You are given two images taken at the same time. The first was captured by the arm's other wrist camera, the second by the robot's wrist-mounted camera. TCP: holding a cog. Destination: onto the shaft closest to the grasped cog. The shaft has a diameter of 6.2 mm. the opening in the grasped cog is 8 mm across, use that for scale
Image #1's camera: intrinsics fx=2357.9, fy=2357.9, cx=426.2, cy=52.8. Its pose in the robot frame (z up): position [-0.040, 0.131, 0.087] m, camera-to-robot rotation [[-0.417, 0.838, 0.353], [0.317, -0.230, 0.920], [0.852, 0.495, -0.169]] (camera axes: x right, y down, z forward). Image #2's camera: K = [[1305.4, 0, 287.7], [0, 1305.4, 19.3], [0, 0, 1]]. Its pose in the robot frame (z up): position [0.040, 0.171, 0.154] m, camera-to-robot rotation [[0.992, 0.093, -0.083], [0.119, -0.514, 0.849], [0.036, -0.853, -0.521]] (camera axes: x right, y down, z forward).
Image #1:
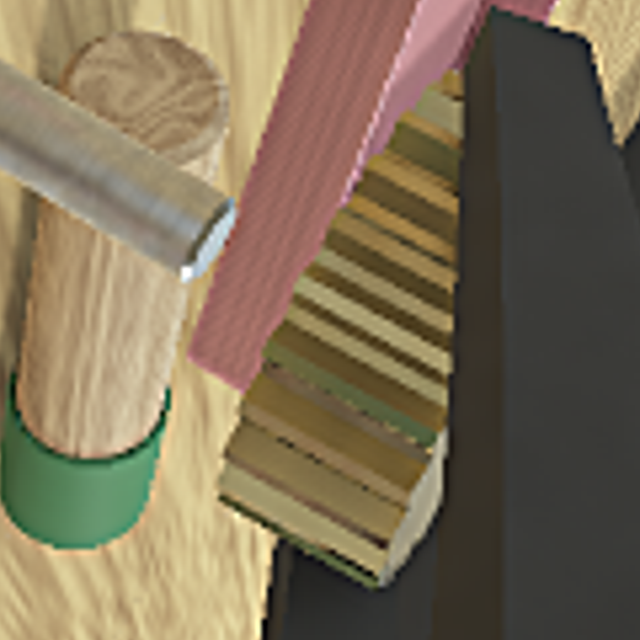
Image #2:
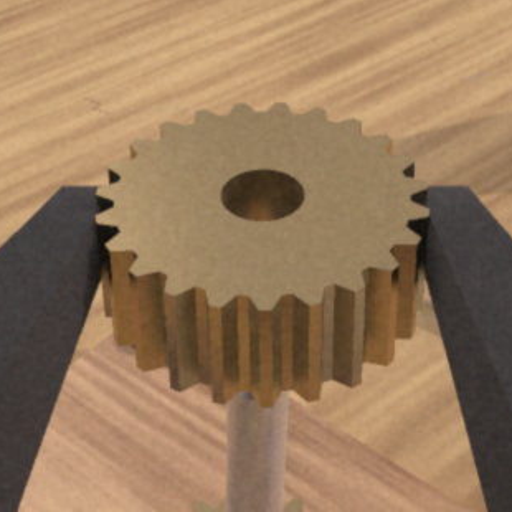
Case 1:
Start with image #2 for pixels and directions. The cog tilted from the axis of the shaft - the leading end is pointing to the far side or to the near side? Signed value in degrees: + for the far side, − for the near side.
-1
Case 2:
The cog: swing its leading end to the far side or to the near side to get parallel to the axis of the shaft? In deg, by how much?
far side, 1 degree
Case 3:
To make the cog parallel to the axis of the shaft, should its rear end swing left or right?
right
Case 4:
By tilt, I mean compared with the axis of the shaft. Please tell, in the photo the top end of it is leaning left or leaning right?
left
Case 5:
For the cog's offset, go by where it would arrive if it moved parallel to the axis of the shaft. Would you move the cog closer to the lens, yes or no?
Yes
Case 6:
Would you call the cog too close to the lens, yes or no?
No
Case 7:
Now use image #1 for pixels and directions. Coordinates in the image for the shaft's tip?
(214, 243)
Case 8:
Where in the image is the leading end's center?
(341, 285)
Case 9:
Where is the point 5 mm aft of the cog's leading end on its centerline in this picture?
(409, 321)
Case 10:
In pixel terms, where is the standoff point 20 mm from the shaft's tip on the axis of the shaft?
(482, 406)
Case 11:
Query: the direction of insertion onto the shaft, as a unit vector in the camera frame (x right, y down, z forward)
[-0.85, -0.50, 0.17]
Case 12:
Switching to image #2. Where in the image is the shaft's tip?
(258, 372)
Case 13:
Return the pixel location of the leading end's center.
(263, 287)
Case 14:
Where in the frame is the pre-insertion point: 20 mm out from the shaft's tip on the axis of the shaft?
(264, 218)
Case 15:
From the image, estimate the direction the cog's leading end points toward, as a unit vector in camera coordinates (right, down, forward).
[0.00, 0.86, 0.50]
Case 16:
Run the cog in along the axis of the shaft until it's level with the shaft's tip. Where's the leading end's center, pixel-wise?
(261, 344)
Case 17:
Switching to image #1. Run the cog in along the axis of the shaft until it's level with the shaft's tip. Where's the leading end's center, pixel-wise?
(239, 222)
